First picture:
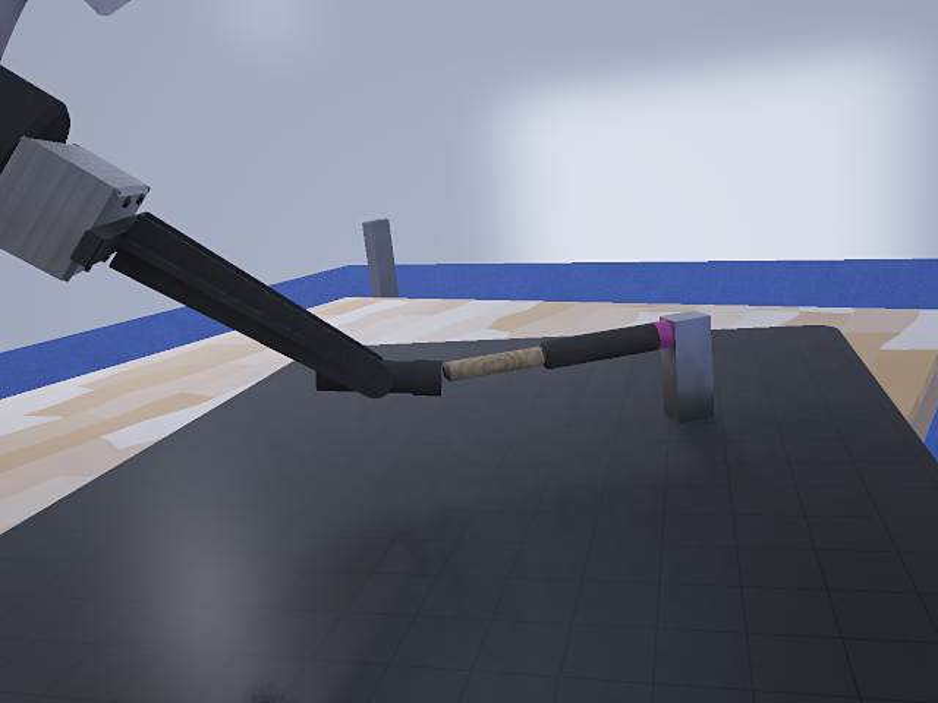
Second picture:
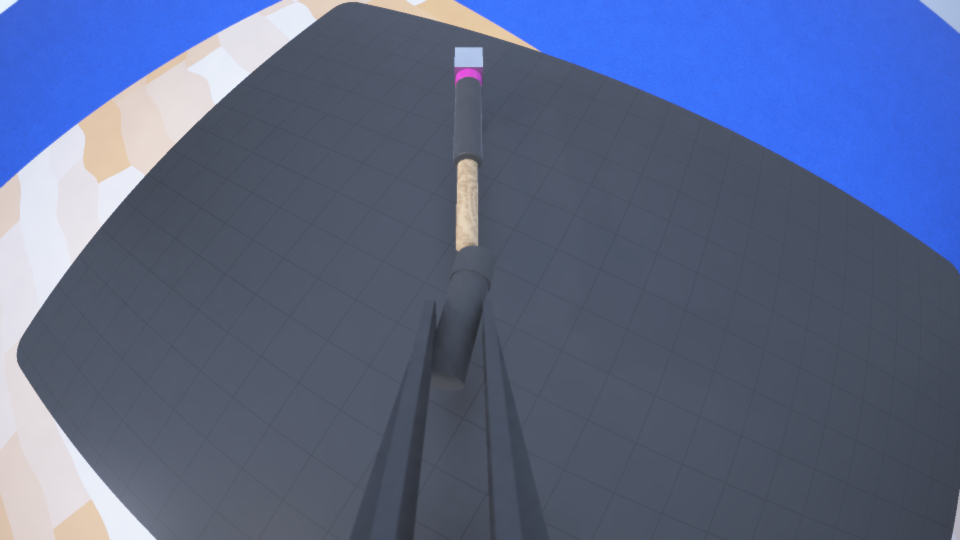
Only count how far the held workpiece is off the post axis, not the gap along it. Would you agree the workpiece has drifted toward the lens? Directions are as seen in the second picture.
No
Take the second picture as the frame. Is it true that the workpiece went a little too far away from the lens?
Yes
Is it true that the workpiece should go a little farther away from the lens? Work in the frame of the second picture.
No
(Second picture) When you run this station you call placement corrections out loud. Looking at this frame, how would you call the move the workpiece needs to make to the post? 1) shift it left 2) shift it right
1
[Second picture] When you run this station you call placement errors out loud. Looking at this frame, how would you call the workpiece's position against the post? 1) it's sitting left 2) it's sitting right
2
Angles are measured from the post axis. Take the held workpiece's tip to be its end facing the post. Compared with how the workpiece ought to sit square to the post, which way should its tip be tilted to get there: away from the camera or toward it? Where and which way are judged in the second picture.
Toward it
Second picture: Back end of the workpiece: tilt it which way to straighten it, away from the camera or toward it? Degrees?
Away from the camera, 9°
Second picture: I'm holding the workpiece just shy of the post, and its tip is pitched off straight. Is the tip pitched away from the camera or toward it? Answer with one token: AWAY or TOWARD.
AWAY
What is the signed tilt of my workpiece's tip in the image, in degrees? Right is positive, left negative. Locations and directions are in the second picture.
12°
